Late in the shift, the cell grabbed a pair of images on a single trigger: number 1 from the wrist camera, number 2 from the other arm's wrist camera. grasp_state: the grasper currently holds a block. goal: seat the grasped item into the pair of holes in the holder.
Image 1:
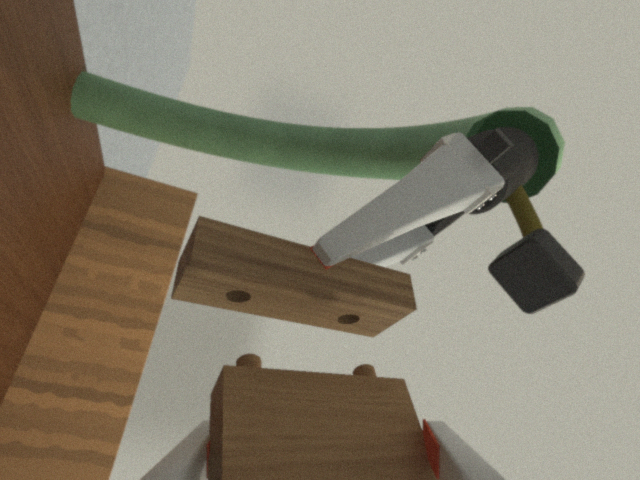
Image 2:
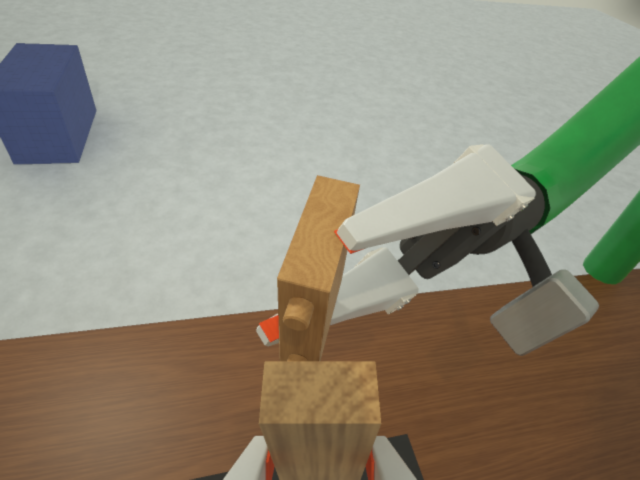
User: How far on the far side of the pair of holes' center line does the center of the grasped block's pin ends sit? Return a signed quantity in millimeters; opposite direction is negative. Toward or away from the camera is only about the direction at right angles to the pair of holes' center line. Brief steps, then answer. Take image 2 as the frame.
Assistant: Image 2: leading end at (293, 353), pair of holes at (310, 413)
Image 1: leading end at (309, 364), pair of holes at (296, 308)
Let g be the gap along the axis, d the offset away from image 2's camera, and s the offset to the right in image 2
s ≈ -6.5 mm
In image 2 it looks 19.8 mm out along the axis: 0.95 g - 0.3 d - 0.01 s = 19.8
In image 1 it looks 4.6 mm across the axis (right is positive): -0.92 d + 0.39 s = 4.6
Solving: g = 18.3 mm, d = -7.8 mm
Answer: -7.8
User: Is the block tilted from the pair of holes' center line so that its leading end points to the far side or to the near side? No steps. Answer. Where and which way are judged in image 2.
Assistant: far side
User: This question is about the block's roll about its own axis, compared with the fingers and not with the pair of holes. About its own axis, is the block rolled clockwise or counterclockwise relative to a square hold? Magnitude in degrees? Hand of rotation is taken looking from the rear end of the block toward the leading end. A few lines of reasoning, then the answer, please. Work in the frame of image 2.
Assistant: Across its leading end, its midline runs from (283, 350) to (304, 356)
Square in the fingers, that would run from (283, 349) to (303, 358)
So it's rolled about 23° clockwise
Answer: 23° clockwise
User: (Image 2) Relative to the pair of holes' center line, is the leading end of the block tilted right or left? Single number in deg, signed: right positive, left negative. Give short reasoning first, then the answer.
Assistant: Leading end at (293, 353)
50 mm back along its center line: (326, 248)
If it were straight, that would be at (298, 247)
The difference has a component of 28.0 px right
At about 2.27 px/mm, that's 28.0 / 2.27 = 12.3 mm
Its rear end leans asin(12.3 / 50) = 14° that way, so its leading end points left
Answer: -14
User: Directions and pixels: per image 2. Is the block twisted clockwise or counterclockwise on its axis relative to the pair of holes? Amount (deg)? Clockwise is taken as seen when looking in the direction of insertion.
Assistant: 4° counterclockwise
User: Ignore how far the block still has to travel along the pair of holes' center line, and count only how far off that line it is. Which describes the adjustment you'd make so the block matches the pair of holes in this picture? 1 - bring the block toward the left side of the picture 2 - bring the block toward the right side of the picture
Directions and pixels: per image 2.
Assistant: 2
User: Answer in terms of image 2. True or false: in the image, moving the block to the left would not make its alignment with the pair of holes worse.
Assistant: False
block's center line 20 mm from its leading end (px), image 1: (317, 418)
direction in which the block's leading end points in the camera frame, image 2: [-0.25, 0.75, -0.62]
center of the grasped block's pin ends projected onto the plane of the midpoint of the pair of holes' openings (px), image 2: (291, 405)
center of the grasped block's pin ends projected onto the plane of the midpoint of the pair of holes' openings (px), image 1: (308, 318)
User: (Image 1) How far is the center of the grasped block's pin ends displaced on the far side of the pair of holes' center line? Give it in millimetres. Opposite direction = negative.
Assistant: 9.1
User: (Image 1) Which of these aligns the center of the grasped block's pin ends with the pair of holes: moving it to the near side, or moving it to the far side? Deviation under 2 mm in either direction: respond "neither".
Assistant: near side
